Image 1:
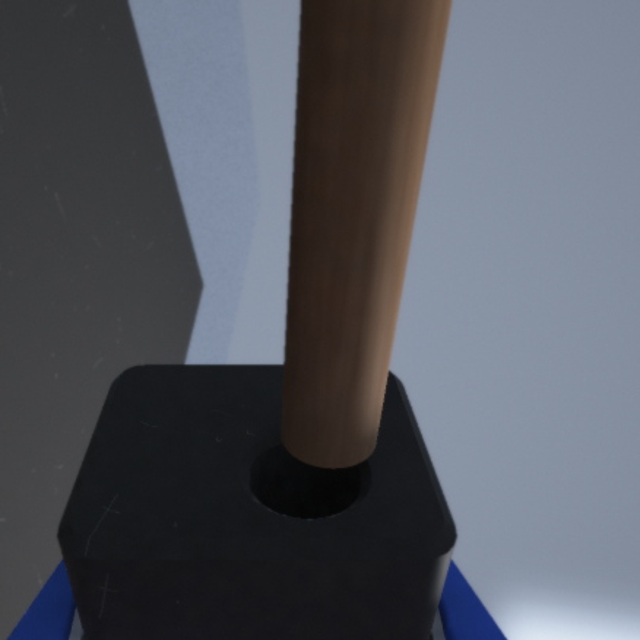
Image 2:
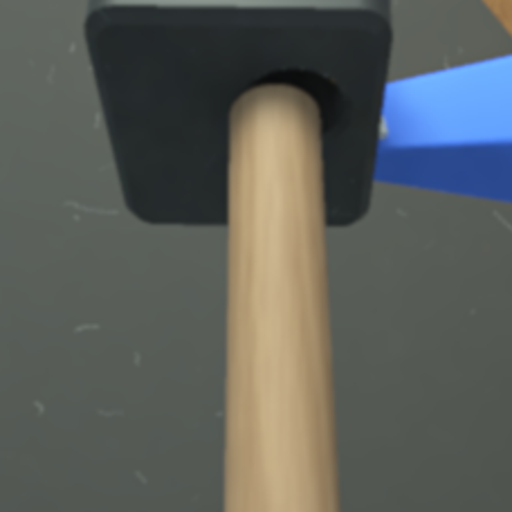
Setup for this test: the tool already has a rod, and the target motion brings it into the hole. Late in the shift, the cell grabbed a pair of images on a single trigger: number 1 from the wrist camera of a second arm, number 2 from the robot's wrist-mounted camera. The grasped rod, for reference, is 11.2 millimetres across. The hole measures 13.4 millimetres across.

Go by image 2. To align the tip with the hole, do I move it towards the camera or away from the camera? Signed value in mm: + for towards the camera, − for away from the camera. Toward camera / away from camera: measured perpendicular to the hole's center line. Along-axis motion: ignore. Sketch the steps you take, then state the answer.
Image 2: tip at (274, 117), hole at (293, 111)
Image 1: tip at (328, 435), hole at (305, 470)
Let g be the gap along the axis, d the offset away from image 2's camera, and s the offset to the right in image 2
s ≈ -2.4 mm
In image 2 it looks 0.7 mm out along the axis: 0.74 g + 0.68 d + 0.01 s = 0.7
In image 1 it looks 2.4 mm across the axis (right is positive): -1.0 d + 0.1 s = 2.4
Solving: g = 3.4 mm, d = -2.6 mm
Answer: -2.6

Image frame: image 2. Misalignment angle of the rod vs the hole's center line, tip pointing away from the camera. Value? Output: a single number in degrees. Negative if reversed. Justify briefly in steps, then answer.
Tip at (274, 117)
30 mm back along its center line: (278, 324)
If it were straight, that would be at (269, 325)
The difference has a component of 1.7 px towards the camera
At about 4.53 px/mm, that's 1.7 / 4.53 = 0.4 mm
Its tail end leans asin(0.4 / 30) = 1° that way, so its tip points away from the camera
Answer: 1

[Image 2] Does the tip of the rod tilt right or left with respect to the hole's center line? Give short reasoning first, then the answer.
Tip at (274, 117)
30 mm back along its center line: (278, 324)
If it were straight, that would be at (269, 325)
The difference has a component of 9.6 px right
At about 9.24 px/mm, that's 9.6 / 9.24 = 1.0 mm
Its tail end leans asin(1.0 / 30) = 2° that way, so its tip points left
Answer: Left
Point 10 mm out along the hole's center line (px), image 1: (309, 400)
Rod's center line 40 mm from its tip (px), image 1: (370, 40)
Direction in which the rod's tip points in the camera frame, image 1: [-0.01, 0.81, 0.59]
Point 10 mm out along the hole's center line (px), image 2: (292, 172)
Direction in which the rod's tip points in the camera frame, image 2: [-0.02, -0.85, 0.53]
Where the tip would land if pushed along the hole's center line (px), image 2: (275, 97)
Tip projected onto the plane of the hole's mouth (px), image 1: (326, 457)

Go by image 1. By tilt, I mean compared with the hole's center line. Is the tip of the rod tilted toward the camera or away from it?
away
